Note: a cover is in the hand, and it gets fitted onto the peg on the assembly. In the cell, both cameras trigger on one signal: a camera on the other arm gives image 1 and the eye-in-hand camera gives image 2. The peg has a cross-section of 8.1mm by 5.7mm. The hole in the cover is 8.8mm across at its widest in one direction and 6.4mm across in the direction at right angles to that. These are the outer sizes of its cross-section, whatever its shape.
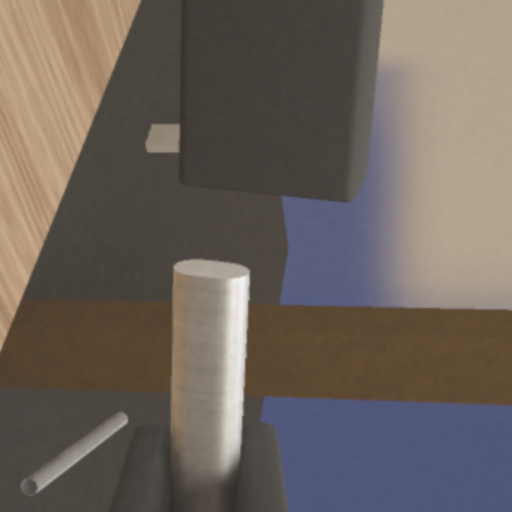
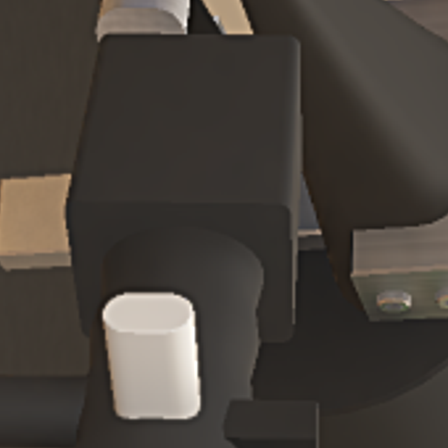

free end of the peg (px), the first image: (211, 269)
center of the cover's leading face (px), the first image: (277, 179)
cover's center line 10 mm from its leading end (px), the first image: (283, 77)
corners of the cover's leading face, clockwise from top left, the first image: (175, 185), (214, 158), (367, 174), (352, 204)
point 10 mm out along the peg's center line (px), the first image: (214, 175)
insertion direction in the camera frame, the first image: [-0.07, 0.92, 0.39]
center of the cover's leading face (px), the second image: (203, 102)
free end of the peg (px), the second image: (140, 34)
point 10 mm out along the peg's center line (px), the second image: (129, 99)
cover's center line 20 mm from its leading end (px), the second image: (184, 255)
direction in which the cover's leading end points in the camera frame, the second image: [0.02, -0.70, 0.72]
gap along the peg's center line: 10.3 mm
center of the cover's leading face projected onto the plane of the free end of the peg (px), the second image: (211, 34)
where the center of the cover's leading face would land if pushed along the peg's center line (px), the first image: (271, 276)

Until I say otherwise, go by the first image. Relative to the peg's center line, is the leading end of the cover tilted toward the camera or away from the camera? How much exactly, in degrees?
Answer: 0°

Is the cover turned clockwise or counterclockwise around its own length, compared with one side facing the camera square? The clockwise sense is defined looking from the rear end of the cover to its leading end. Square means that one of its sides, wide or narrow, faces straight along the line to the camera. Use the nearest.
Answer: clockwise

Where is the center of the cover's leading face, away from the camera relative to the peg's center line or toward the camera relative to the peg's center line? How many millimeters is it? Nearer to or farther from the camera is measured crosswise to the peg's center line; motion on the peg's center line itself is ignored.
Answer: 1.4 mm toward

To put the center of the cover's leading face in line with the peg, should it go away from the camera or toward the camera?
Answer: away
